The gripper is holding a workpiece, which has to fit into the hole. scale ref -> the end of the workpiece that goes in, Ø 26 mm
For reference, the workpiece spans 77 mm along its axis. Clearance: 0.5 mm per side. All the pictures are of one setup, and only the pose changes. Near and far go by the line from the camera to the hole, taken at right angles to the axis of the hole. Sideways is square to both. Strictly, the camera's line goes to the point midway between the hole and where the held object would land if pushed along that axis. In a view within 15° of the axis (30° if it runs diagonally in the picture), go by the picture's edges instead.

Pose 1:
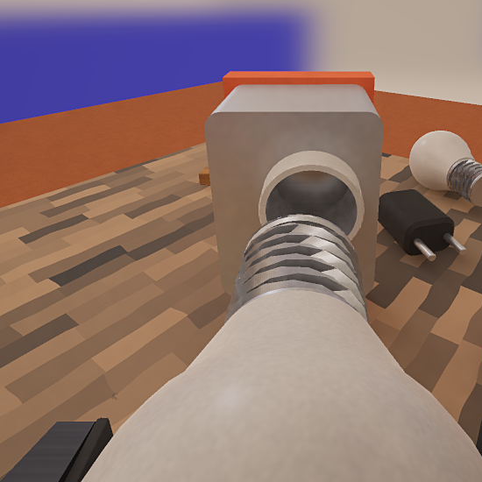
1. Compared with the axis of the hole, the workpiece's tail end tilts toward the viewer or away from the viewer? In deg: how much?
1 degree toward
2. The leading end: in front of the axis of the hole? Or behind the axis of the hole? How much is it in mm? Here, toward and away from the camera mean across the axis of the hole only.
4.0 mm in front
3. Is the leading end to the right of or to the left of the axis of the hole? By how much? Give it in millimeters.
2.4 mm left
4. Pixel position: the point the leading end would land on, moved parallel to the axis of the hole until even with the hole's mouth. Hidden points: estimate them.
(303, 200)

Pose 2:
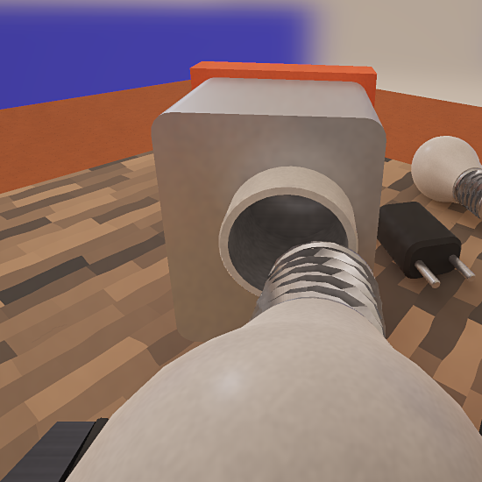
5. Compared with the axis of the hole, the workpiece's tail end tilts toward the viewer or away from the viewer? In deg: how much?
11 degrees toward
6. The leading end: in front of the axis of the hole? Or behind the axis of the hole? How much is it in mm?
9.1 mm behind
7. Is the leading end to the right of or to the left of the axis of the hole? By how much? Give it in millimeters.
8.1 mm right
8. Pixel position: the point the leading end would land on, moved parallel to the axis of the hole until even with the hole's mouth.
(322, 283)

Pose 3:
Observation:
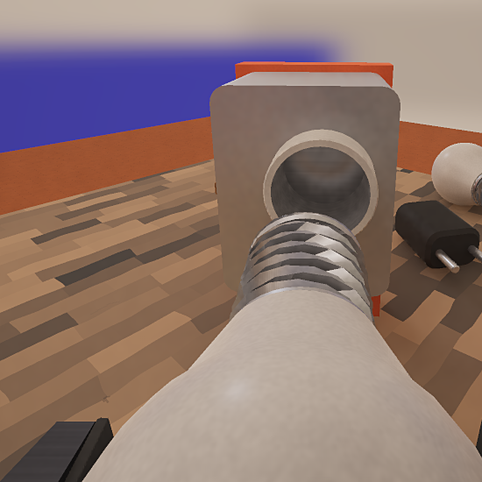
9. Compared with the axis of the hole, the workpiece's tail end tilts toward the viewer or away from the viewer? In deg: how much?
4 degrees away
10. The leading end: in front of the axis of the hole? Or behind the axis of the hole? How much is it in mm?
6.6 mm behind
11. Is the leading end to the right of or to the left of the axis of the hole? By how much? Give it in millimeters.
1.2 mm left
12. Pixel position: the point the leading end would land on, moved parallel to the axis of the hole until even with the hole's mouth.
(312, 216)

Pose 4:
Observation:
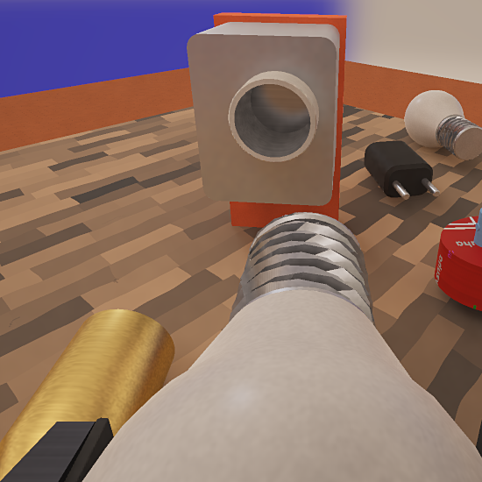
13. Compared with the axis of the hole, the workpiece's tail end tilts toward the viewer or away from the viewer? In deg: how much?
4 degrees toward
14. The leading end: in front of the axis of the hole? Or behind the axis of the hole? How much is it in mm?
4.4 mm behind
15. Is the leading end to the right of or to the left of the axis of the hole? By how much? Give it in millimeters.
20.6 mm right
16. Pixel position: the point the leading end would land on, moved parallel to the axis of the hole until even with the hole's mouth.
(323, 151)

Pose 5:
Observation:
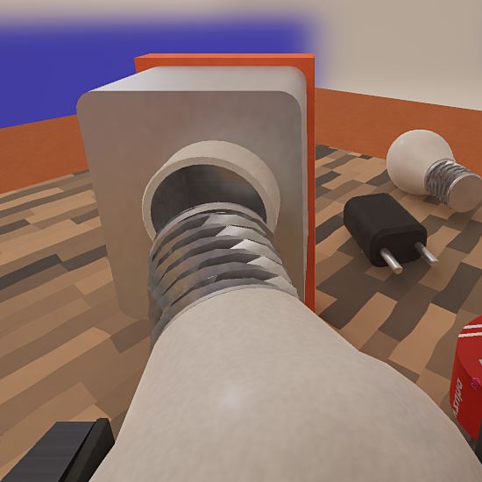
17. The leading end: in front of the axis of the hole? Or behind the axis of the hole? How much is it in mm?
0.4 mm behind
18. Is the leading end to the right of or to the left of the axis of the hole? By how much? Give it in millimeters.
3.9 mm right
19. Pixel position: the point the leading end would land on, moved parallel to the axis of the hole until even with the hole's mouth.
(223, 226)
